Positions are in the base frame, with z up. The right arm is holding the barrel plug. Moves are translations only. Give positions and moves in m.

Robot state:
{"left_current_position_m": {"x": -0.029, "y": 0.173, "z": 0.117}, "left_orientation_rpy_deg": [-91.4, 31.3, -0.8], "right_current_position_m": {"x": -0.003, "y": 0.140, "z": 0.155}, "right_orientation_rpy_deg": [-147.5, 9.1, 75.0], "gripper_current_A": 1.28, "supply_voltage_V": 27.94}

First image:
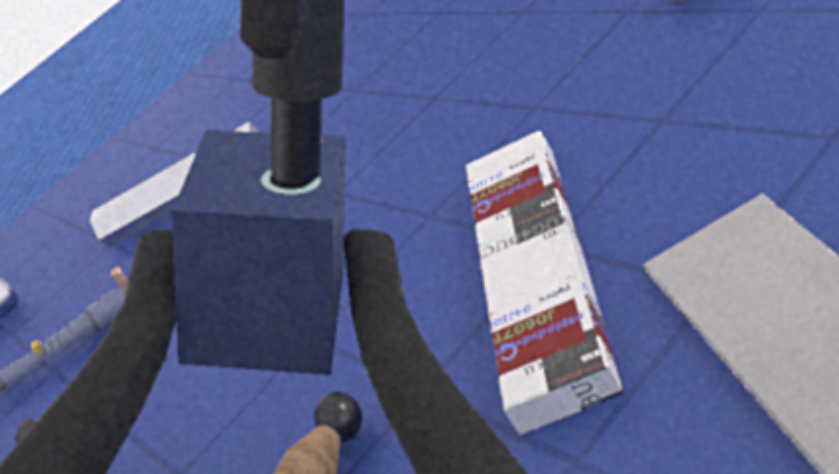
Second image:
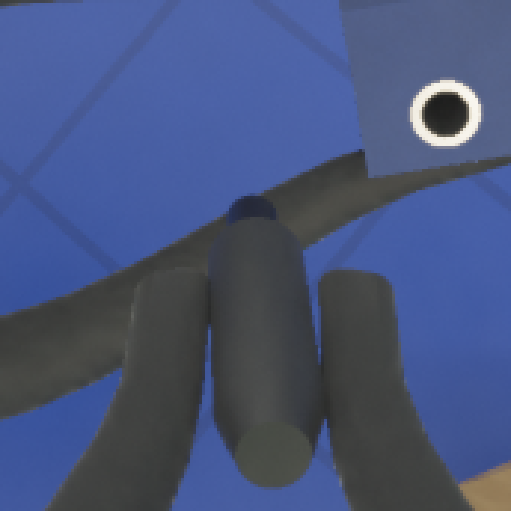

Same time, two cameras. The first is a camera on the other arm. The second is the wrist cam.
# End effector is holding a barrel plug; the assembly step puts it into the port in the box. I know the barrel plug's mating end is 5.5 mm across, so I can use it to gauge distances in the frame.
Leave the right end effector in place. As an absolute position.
{"x": -0.003, "y": 0.140, "z": 0.155}

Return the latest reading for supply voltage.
27.94 V
